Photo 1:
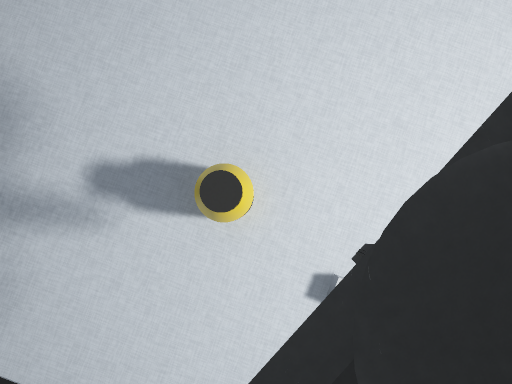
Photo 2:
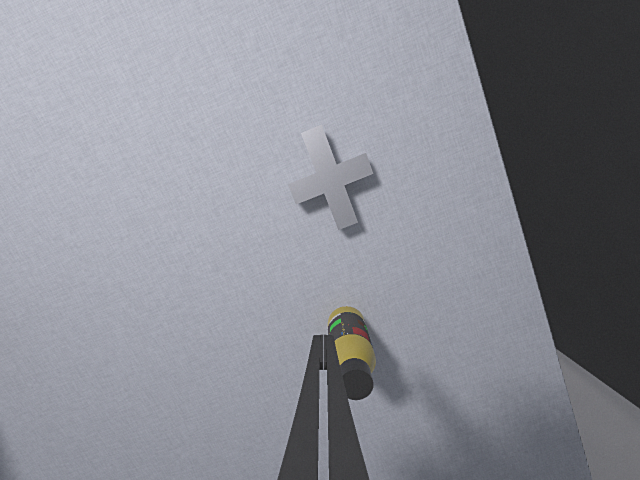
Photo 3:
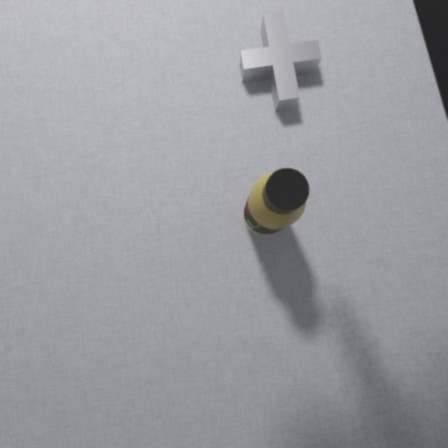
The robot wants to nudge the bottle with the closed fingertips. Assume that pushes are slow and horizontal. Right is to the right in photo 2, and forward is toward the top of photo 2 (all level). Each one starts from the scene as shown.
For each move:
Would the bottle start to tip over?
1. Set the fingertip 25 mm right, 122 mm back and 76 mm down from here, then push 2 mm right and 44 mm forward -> Yes
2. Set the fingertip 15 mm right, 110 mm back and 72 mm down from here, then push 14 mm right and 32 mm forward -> Yes
